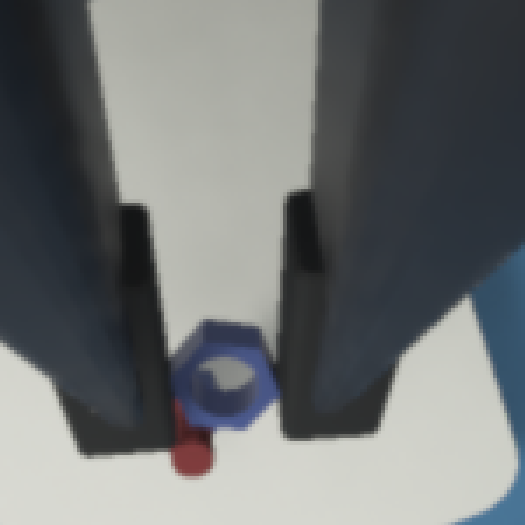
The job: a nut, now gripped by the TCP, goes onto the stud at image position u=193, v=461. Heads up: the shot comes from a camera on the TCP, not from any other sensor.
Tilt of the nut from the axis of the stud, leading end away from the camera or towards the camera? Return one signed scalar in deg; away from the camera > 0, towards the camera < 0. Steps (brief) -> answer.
Leading end at [225, 361]
10 mm back along its center line: [224, 415]
If it were straight, that would be at [230, 409]
The difference has a component of 5.8 px away from the camera
At about 9.26 px/mm, that's 5.8 / 9.26 = 0.6 mm
Its tail end leans asin(0.6 / 10) = 3° that way, so its leading end points towards the camera
So: -3
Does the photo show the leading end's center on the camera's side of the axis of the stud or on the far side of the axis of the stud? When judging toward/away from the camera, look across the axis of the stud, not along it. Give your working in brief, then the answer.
Leading end at [225, 361], stud at [193, 461]
Gap along the axis ≈ 21.2 mm
Pushed straight on, it lands at [215, 282]
Its miss has a component of 176.6 px towards the camera
Scale that way ≈ 7.03 px/mm
Offset = 176.6 / 7.03 = 25.1 mm
So: Camera's side
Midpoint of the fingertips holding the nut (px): [226, 409]
